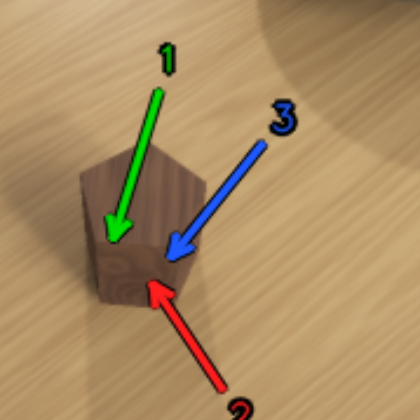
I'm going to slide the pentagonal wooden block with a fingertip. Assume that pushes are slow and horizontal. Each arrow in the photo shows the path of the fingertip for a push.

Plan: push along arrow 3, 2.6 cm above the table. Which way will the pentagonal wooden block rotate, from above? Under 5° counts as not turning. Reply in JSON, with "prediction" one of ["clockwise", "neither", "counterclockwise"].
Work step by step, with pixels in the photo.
The push goes from [262, 144] to [171, 256].
In the photo, it goes mostly down.
The center of mass is at [140, 230]. Projected to the push's height, it's at [141, 217].
The push's line passes right of the center of mass.
Pushing down, right of the center of mass, turns it clockwise.
Answer: {"prediction": "clockwise"}
